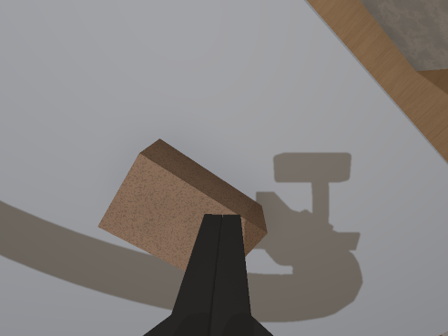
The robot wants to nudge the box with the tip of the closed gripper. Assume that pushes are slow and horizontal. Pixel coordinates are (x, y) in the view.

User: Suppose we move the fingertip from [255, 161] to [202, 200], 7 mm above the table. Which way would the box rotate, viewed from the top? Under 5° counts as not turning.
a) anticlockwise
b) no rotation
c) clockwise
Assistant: b
